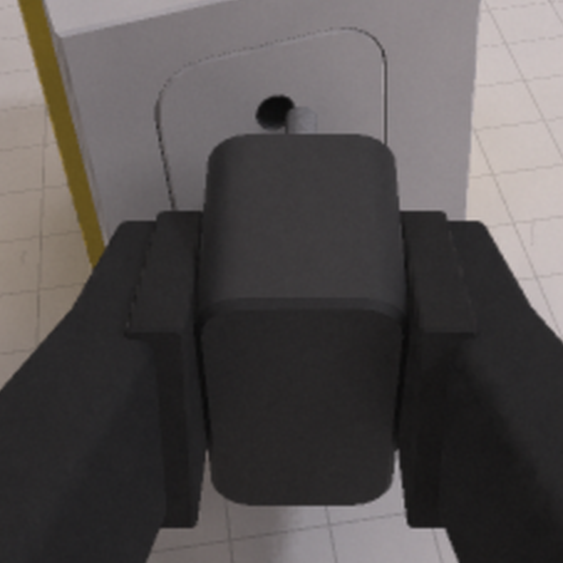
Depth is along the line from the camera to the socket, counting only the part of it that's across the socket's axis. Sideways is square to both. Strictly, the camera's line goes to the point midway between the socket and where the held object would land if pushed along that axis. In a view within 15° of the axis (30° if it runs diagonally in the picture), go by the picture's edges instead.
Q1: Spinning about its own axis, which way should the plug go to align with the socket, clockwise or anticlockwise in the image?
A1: It should go anticlockwise.
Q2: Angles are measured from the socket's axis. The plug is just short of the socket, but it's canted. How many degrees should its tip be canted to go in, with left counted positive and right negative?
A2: +18°
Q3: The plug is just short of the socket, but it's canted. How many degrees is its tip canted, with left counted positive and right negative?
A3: -18°
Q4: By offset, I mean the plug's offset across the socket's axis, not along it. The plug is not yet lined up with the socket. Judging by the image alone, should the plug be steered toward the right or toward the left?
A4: Toward the left
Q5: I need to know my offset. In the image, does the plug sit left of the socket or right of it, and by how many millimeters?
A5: Right of it, 2.6 mm
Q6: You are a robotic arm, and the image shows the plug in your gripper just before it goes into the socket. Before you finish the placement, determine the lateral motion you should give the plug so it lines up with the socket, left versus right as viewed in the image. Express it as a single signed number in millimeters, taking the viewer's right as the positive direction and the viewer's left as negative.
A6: -2.6 mm
